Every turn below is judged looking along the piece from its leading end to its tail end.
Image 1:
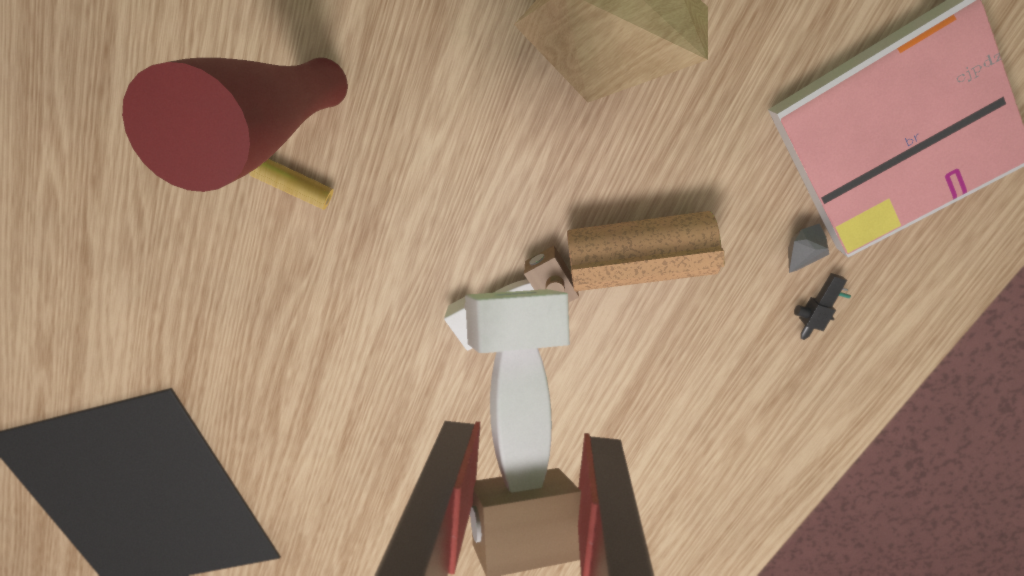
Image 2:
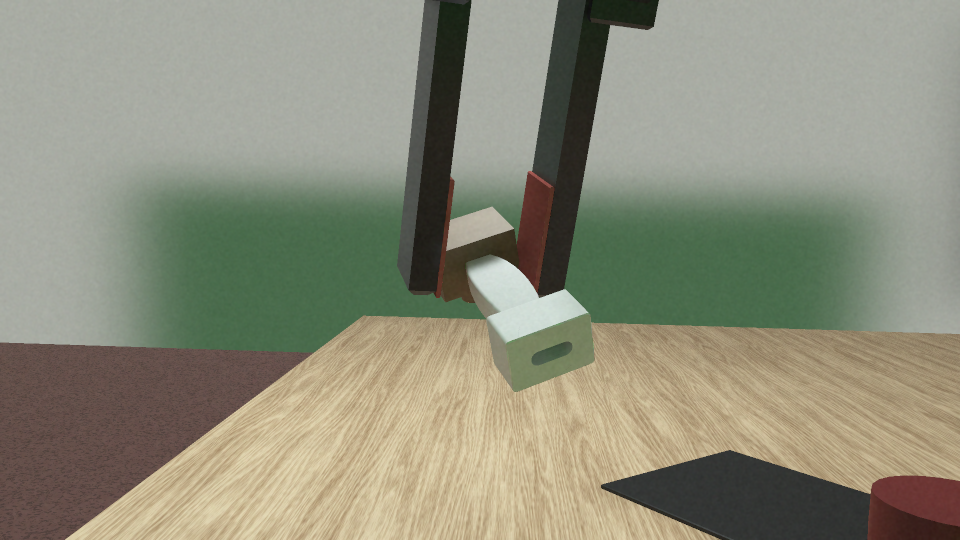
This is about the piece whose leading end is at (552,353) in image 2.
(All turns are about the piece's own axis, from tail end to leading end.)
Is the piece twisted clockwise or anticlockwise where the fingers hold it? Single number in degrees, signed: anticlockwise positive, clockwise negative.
19
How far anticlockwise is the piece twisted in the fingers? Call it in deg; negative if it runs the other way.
19
